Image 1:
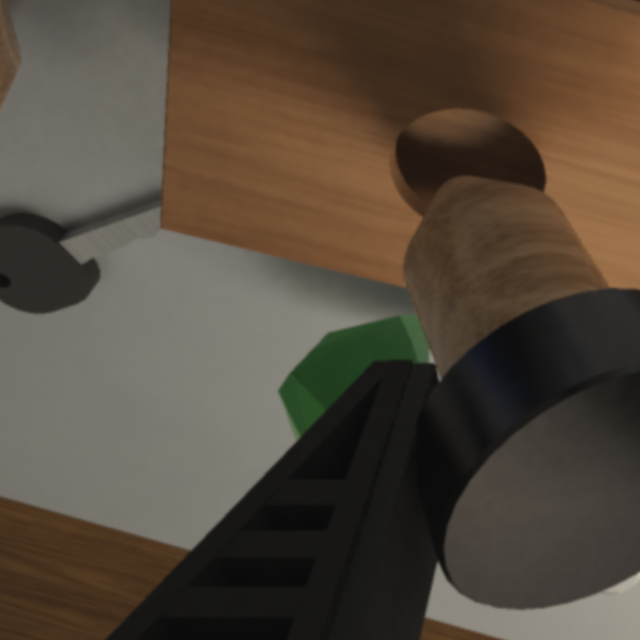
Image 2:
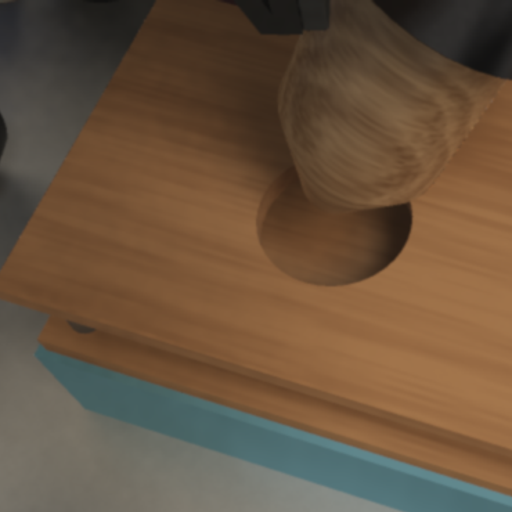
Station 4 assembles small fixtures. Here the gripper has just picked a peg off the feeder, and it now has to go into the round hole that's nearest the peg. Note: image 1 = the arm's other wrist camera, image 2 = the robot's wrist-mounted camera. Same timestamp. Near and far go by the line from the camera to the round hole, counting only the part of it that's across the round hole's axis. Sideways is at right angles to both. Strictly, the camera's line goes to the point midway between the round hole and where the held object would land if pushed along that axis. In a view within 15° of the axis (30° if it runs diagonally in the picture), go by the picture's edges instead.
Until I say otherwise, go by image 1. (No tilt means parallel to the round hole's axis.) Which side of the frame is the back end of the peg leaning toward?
Right
